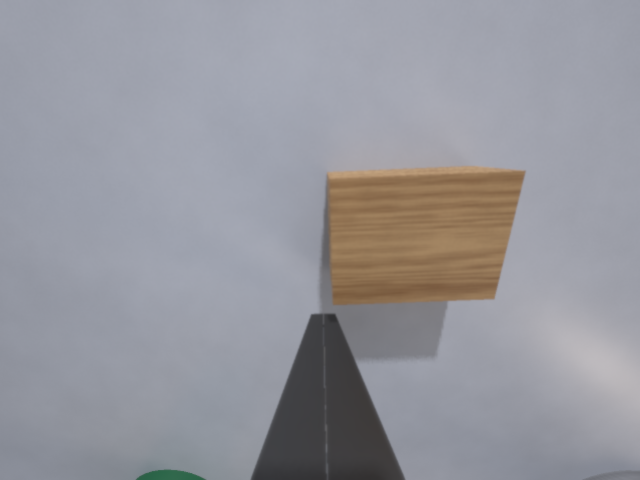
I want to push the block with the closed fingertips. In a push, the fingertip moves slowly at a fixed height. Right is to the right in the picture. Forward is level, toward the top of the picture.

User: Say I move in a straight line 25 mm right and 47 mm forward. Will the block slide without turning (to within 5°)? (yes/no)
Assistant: no
